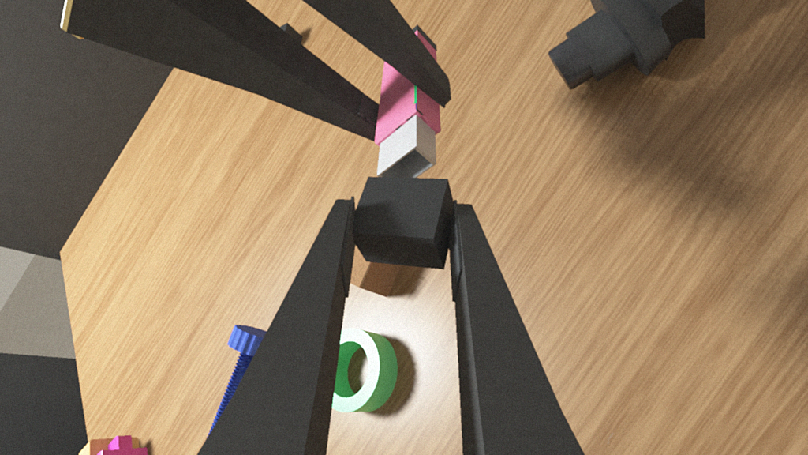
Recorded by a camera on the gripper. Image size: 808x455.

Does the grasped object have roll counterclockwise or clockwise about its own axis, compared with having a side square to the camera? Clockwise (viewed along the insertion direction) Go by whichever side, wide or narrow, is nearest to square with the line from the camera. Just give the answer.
counterclockwise
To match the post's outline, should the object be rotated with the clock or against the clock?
against
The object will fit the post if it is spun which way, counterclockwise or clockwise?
counterclockwise
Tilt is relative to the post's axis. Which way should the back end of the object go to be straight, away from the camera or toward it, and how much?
Toward the camera, 10 degrees.
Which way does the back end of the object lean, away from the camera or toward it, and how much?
Away from the camera, 10 degrees.
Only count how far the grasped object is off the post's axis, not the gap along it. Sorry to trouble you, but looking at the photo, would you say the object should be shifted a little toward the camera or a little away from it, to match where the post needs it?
away
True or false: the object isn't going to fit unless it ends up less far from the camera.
False
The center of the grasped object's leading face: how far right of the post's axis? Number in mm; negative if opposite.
2
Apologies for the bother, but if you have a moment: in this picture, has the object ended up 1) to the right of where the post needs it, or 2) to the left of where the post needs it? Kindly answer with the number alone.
1
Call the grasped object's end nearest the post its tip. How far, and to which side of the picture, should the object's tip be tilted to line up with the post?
12° to the left
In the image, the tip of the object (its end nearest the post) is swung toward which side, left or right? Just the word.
right
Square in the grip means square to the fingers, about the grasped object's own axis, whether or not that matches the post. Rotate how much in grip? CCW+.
-16°
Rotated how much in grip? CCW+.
+16°
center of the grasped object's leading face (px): (413, 194)
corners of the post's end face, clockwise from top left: (376, 175), (416, 145), (436, 163), (397, 191)
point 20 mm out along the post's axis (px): (404, 218)
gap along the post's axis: 13 mm
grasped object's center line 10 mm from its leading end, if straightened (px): (412, 221)
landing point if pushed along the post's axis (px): (413, 164)
